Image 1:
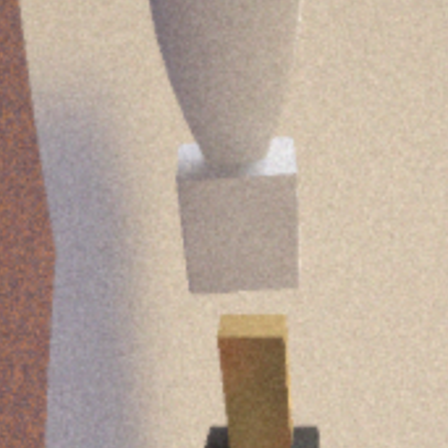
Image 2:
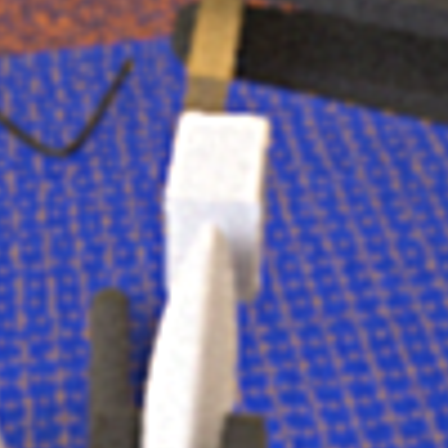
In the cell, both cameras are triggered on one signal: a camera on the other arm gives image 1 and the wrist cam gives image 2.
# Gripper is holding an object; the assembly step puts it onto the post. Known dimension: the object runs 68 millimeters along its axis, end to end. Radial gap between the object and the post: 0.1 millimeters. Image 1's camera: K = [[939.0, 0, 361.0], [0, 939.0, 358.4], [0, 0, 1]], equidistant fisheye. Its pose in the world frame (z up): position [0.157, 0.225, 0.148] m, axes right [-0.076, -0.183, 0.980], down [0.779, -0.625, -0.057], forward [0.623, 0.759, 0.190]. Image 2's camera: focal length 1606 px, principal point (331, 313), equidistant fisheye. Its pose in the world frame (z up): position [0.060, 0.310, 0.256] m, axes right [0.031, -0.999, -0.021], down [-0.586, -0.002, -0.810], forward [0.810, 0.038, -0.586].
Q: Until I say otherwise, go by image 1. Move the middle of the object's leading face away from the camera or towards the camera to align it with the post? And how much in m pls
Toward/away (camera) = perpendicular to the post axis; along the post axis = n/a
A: 0.004 m away
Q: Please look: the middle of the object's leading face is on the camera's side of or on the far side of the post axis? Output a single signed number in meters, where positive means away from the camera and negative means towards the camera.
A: -0.004
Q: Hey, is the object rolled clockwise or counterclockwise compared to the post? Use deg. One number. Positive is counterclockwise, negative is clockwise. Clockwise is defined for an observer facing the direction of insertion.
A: 6.7
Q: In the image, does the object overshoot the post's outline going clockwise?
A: No.
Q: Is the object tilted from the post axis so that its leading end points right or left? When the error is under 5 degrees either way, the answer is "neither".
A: neither
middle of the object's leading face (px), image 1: (244, 270)
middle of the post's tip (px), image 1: (252, 325)
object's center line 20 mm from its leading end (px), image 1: (234, 136)
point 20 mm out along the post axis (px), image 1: (242, 205)
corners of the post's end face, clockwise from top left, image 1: (220, 314), (286, 314), (284, 336), (216, 337)
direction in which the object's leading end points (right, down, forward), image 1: [-0.01, 0.77, 0.64]
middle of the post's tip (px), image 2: (204, 108)
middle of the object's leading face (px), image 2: (225, 165)
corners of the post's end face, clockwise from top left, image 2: (187, 73), (229, 79), (220, 142), (179, 136)
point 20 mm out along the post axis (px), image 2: (188, 200)
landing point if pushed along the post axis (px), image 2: (233, 111)
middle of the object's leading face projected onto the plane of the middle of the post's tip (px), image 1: (250, 341)
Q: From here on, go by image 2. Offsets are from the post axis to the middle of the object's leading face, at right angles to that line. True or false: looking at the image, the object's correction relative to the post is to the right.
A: False
